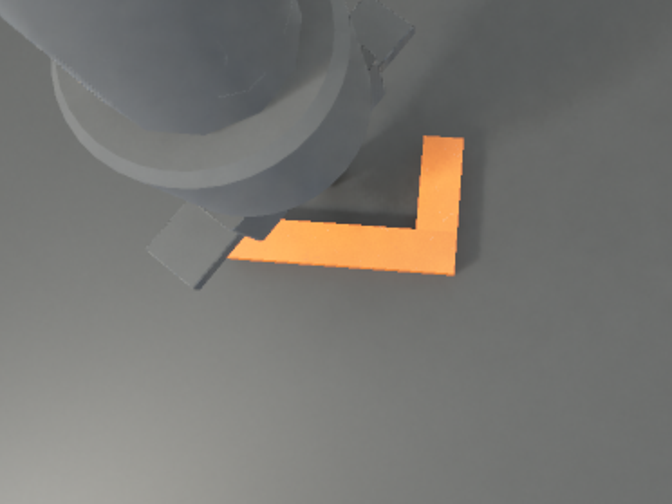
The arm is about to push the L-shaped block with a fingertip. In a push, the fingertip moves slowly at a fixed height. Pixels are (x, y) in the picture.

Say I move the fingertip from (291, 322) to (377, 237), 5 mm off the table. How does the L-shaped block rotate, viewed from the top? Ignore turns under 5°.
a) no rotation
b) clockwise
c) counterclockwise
a
